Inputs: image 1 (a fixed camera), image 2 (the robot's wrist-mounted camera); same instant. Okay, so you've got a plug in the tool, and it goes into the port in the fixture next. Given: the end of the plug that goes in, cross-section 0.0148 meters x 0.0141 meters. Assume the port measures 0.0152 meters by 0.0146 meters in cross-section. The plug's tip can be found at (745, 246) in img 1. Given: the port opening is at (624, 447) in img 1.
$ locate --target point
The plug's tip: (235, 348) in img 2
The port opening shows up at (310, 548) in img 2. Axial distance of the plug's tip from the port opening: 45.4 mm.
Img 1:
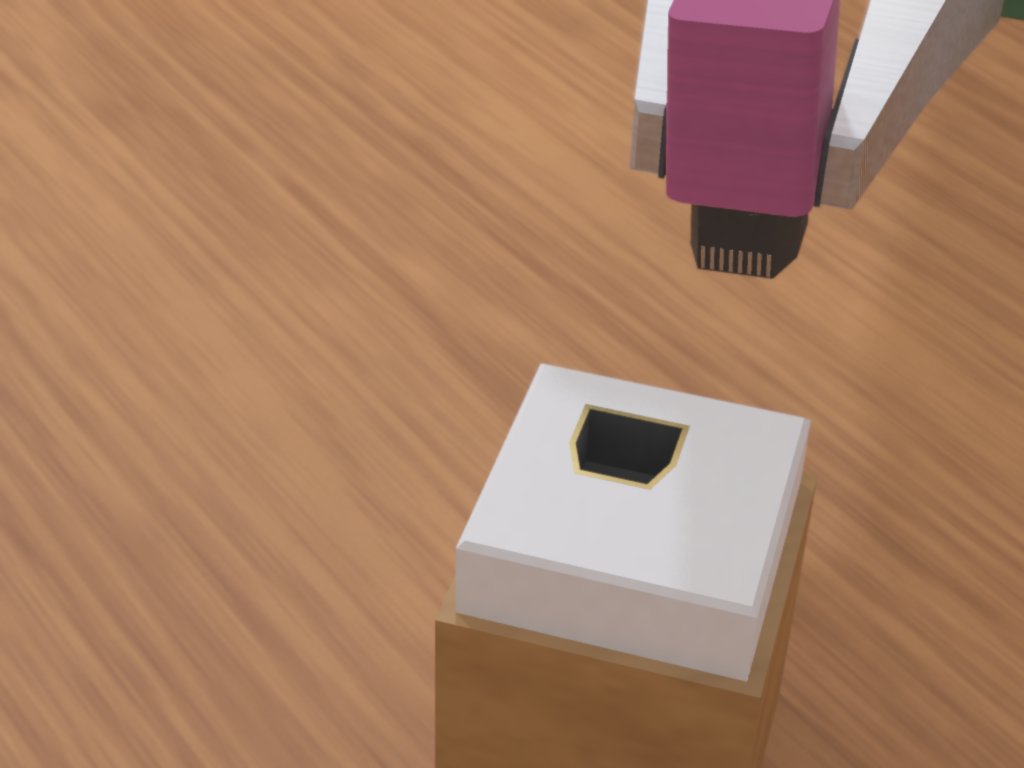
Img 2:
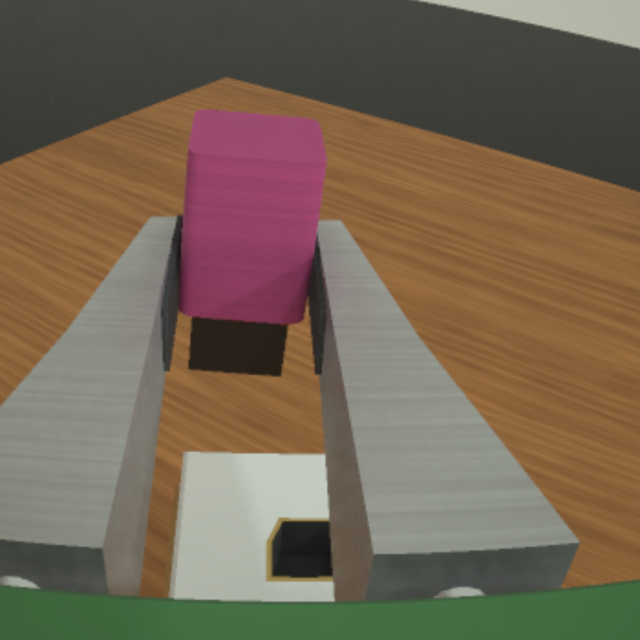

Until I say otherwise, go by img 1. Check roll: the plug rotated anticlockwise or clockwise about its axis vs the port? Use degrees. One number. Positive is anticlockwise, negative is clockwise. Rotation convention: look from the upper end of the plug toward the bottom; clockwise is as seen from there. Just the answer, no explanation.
0

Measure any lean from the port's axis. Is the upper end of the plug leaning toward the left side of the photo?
Yes

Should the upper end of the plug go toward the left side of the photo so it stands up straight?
No

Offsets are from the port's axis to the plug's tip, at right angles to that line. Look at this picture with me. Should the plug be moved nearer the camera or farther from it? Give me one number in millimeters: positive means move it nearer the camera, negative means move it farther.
-7.3 mm

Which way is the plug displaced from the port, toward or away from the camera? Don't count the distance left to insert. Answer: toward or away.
toward

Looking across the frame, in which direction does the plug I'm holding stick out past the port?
To the right.

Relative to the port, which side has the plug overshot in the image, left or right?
Right
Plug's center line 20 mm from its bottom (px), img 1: (750, 119)
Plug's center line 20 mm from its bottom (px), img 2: (246, 243)
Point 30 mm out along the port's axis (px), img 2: (322, 438)
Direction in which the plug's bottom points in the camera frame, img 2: [-0.08, 0.90, 0.42]
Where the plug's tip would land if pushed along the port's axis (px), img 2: (232, 528)
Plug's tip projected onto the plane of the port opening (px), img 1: (714, 489)
